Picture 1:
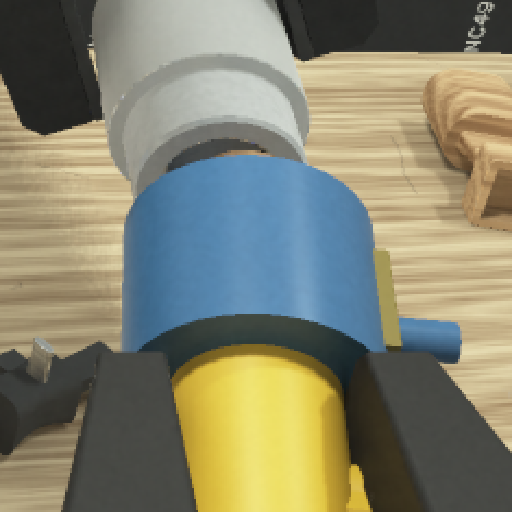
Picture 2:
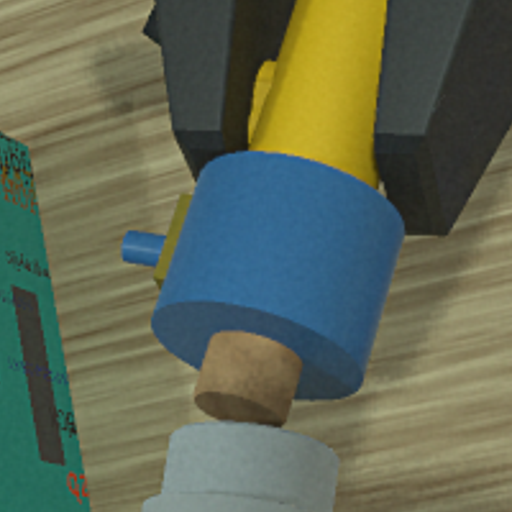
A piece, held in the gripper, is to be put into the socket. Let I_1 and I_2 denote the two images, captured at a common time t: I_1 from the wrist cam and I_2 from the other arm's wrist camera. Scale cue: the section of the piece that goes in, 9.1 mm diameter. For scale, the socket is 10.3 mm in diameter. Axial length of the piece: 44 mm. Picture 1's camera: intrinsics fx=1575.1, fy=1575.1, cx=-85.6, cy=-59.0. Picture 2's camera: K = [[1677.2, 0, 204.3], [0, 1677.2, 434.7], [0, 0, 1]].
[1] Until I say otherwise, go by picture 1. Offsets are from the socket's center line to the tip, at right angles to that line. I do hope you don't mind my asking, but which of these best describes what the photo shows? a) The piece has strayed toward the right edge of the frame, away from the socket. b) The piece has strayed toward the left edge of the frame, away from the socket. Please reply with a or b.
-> a
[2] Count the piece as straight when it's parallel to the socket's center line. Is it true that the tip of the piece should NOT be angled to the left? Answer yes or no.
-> no
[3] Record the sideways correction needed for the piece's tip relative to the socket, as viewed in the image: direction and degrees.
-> Left, 8°
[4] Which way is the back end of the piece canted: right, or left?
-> It's canted left.
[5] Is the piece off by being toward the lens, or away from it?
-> Toward the lens, 2 mm.
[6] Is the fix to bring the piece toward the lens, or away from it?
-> Away from the lens, 2 mm.
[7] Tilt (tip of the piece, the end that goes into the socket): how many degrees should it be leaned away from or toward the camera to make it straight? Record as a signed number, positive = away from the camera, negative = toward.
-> 3°
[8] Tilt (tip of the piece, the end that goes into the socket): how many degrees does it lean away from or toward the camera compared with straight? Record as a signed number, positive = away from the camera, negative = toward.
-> -3°
